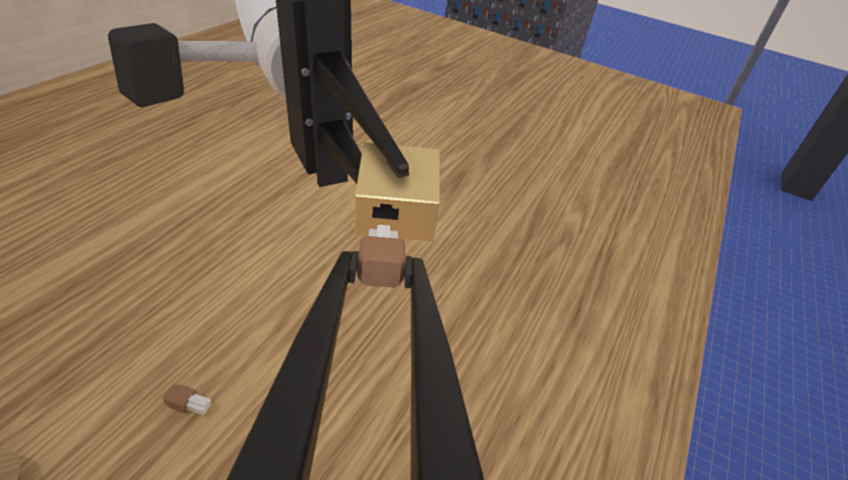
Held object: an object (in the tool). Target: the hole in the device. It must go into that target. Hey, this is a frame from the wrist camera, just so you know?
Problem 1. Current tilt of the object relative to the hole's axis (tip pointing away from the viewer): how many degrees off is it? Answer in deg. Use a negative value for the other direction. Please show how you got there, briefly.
If it were straight, the object would be seen about 45° from end-on
It's seen about 22° from end-on
Its tail end leans 45 - 22 = 23° toward the viewer, so its tip points away from the viewer
Answer: +23

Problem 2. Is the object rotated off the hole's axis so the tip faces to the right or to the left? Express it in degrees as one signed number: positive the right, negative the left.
-1

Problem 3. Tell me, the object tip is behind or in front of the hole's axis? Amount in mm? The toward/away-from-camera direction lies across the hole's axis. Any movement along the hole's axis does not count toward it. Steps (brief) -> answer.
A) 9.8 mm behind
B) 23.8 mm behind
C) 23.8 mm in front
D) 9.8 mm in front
Tip at (382, 237), hole at (385, 213)
Gap along the axis ≈ 25.7 mm
Pushed straight in, it lands at (386, 197)
Its miss has a component of 16.0 px toward the viewer
Scale that way ≈ 1.63 px/mm
Offset = 16.0 / 1.63 = 9.8 mm
Answer: D
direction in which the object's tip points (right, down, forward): [-0.05, -0.38, 0.92]
